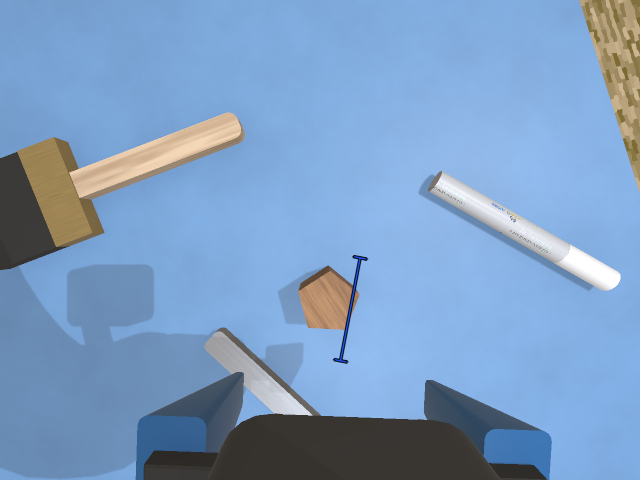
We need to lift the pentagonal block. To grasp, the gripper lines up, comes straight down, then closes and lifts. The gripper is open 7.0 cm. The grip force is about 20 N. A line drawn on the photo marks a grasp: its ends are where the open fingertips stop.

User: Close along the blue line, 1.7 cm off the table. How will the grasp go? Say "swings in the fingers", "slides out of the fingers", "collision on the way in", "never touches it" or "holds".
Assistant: holds
